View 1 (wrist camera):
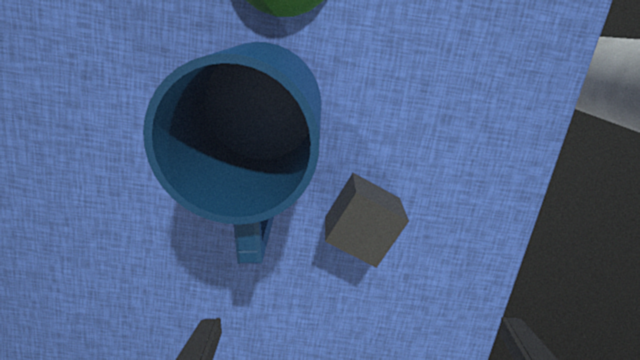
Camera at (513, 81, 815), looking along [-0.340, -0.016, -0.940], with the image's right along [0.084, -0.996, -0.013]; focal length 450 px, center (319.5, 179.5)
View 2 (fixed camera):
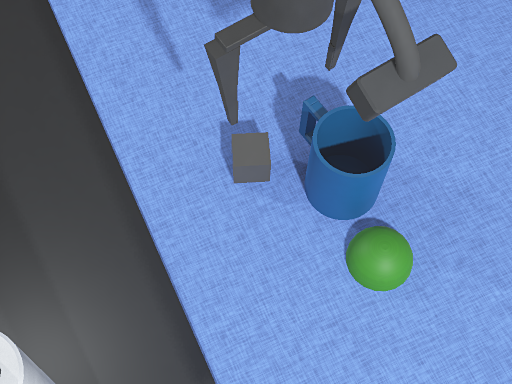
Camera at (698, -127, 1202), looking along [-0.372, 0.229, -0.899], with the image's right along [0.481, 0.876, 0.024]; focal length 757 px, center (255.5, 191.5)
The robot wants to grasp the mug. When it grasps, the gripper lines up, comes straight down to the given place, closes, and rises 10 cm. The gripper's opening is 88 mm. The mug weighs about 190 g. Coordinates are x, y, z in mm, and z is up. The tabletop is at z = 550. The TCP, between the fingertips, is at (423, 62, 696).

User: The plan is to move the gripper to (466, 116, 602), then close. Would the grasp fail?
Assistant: No.
